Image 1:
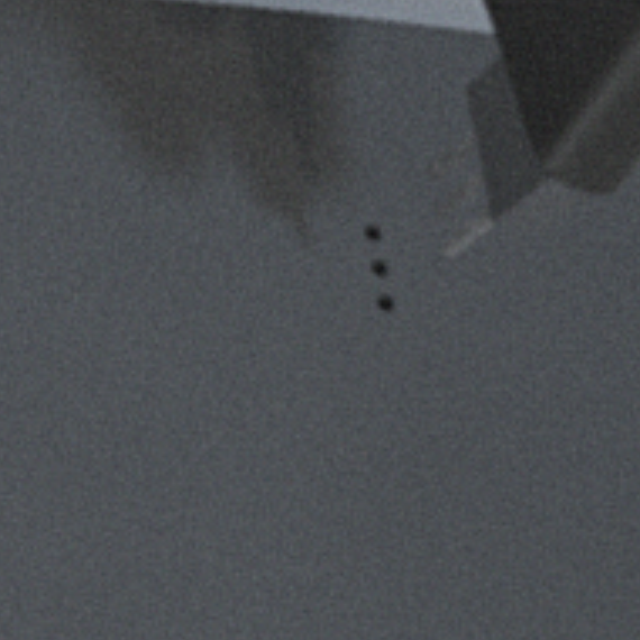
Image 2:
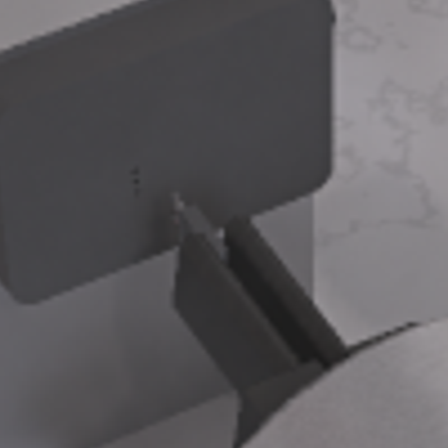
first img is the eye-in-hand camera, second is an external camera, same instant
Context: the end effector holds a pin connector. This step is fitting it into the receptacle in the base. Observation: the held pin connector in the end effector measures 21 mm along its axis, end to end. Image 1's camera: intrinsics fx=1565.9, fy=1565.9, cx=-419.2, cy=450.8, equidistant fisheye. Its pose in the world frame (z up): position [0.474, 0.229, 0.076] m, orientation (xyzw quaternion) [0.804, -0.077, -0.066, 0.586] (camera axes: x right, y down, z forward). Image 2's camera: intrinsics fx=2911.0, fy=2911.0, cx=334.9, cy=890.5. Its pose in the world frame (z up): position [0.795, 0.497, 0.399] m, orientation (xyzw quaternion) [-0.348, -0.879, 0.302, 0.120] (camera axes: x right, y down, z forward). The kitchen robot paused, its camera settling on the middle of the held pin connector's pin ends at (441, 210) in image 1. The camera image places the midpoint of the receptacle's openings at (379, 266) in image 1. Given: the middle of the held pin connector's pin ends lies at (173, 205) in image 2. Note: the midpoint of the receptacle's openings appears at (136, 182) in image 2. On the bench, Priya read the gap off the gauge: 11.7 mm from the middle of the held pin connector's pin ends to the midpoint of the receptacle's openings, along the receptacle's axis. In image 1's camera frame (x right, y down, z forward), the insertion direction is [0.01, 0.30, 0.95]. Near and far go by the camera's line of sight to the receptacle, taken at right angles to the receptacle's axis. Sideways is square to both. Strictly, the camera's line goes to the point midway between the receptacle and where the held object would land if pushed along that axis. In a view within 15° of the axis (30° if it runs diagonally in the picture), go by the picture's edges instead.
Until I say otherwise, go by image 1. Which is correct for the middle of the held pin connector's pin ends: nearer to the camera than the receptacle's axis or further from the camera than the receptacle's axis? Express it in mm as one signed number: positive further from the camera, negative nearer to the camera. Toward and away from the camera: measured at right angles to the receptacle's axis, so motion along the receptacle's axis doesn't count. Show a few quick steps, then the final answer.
Image 1: leading end at (441, 210), receptacle at (379, 266)
Image 2: leading end at (173, 205), receptacle at (136, 182)
Let g be the gap along the axis, d the offset away from image 1's camera, and s the offset downward in image 1
s ≈ 0.2 mm
In image 1 it looks 5.1 mm out along the axis: 0.61 g + 0.8 d = 5.1
In image 2 it looks 2.4 mm across the axis (right is positive): -0.99 d - 0.14 s = 2.4
Solving: g = 11.6 mm, d = -2.5 mm
Final answer: -2.5

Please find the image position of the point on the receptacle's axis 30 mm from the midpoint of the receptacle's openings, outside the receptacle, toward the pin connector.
(618, 28)

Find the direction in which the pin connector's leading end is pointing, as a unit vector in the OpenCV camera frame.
[-0.10, 0.32, 0.94]

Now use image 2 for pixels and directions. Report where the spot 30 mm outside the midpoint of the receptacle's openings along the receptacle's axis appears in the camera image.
(214, 267)

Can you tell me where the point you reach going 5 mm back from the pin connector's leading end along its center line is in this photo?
(184, 220)

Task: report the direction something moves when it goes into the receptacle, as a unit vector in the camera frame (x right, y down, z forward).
[-0.53, -0.67, 0.52]

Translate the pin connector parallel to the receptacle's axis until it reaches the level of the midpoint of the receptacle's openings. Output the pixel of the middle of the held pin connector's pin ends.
(143, 172)

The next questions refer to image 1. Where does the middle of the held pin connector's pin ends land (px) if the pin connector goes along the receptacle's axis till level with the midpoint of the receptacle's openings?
(360, 287)
